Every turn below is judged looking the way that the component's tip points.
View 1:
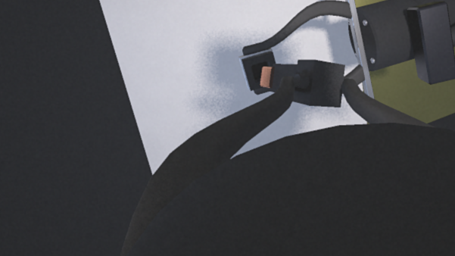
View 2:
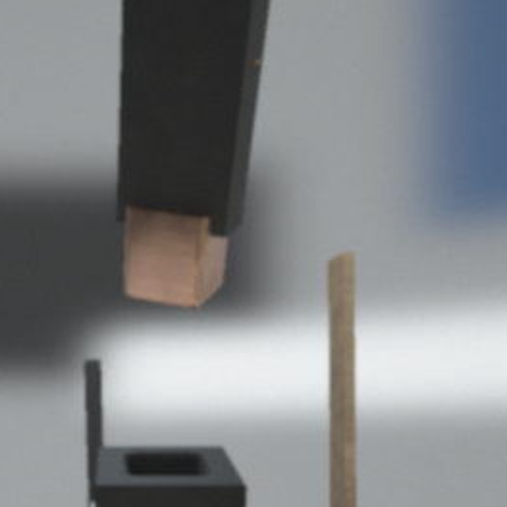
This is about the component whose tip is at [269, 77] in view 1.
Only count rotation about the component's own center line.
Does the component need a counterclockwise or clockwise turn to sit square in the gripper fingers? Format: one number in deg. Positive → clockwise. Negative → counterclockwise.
-6

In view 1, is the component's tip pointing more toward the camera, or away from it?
away
